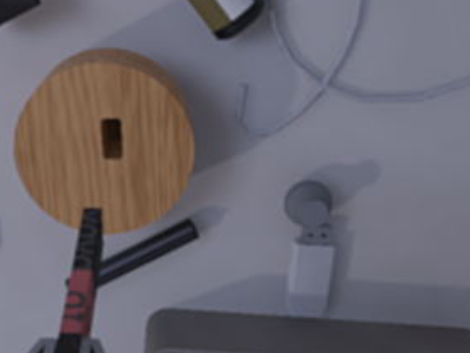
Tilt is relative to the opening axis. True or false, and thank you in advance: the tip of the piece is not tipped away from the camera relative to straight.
True

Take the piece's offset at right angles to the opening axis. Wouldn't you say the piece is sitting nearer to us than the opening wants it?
No

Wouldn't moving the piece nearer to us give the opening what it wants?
Yes
